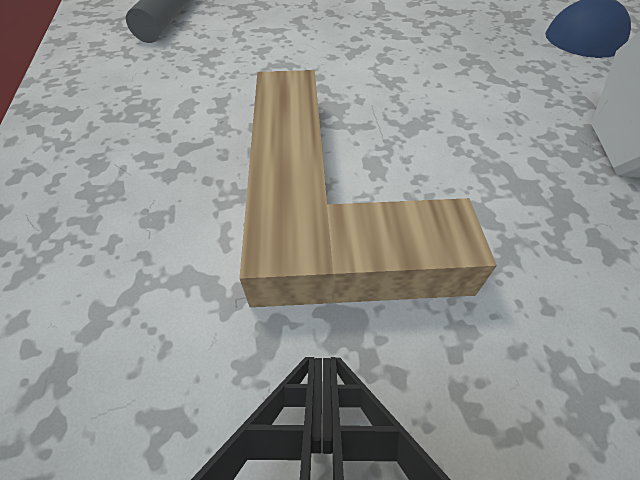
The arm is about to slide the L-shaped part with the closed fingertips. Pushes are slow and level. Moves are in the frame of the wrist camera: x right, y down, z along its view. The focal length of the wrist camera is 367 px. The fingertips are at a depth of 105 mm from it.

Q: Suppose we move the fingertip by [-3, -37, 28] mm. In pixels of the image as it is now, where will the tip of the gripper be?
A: [312, 235]

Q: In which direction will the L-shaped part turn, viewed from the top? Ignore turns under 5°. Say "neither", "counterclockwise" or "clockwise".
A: neither
